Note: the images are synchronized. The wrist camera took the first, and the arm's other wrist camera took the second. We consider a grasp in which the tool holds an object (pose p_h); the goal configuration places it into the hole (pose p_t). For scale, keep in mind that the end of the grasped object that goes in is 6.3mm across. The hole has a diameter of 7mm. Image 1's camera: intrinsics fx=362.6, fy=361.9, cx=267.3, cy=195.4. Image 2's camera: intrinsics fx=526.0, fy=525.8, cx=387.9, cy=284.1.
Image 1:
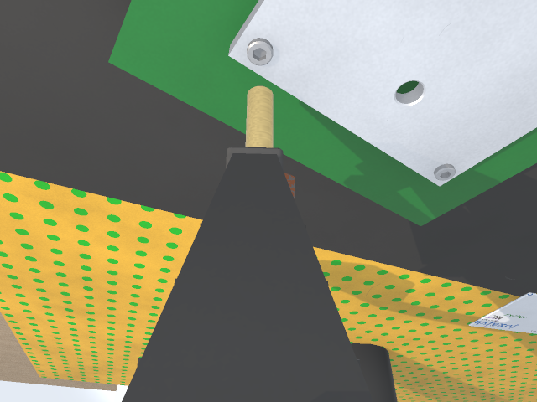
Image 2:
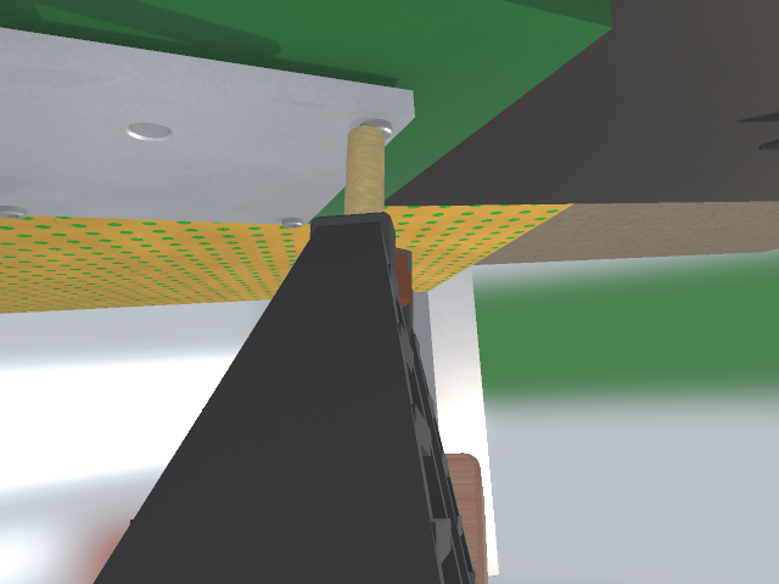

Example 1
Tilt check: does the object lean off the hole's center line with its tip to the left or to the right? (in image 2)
Right
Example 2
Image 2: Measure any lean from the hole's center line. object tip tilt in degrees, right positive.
7.5
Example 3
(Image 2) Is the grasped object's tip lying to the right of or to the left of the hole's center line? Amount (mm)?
36.4 mm right
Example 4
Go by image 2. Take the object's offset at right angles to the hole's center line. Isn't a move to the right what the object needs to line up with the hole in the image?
No
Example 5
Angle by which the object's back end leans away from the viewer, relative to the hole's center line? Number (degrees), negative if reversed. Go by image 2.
-14.4
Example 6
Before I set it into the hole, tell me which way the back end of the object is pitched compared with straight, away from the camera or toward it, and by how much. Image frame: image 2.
Toward the camera by 14.4°
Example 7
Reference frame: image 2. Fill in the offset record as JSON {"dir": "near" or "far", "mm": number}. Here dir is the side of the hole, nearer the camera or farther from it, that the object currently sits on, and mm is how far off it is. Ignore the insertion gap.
{"dir": "near", "mm": 13.0}
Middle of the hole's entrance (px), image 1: [409, 93]
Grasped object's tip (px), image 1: [260, 92]
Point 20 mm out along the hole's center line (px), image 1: [429, 146]
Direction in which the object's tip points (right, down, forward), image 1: [0.01, -0.92, 0.39]
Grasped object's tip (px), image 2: [366, 134]
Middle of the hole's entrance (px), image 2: [150, 132]
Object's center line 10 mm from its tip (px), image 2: [364, 184]
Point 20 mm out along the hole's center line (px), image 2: [151, 242]
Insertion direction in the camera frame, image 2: [-0.07, -0.99, 0.13]
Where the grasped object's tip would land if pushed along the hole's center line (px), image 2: [364, 106]
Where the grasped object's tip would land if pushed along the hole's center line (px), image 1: [260, 80]
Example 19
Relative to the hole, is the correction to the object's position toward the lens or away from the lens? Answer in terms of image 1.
Away from the lens
